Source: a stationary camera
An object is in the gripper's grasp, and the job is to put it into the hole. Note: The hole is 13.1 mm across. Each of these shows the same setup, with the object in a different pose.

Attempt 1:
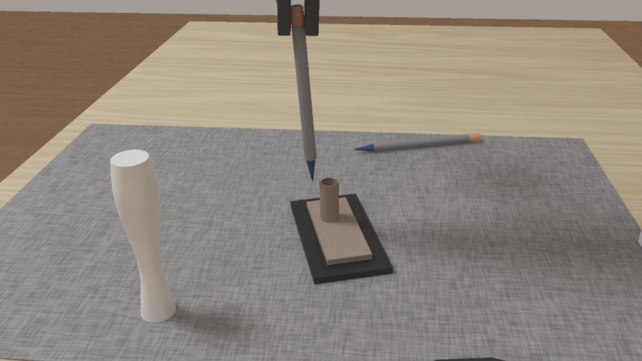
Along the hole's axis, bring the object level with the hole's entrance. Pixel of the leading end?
(312,182)

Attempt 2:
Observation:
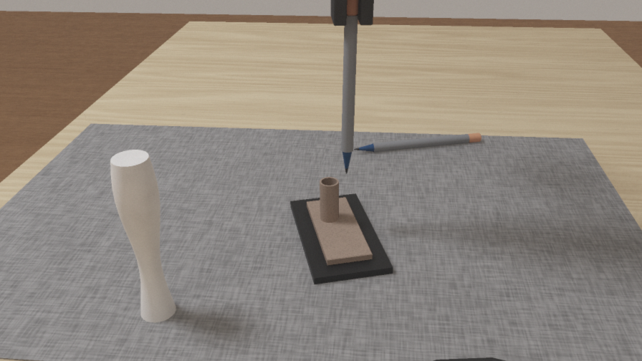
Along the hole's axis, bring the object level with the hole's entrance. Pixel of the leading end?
(346,180)

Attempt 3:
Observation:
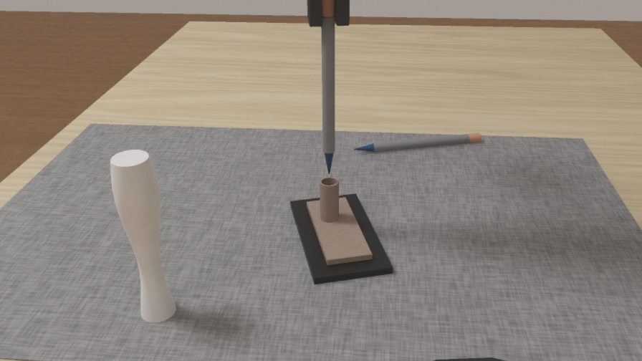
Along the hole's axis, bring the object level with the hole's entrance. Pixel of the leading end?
(329,181)

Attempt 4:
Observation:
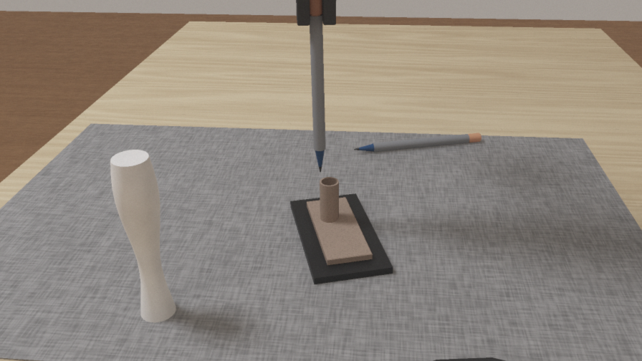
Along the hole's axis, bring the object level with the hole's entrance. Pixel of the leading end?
(320,177)
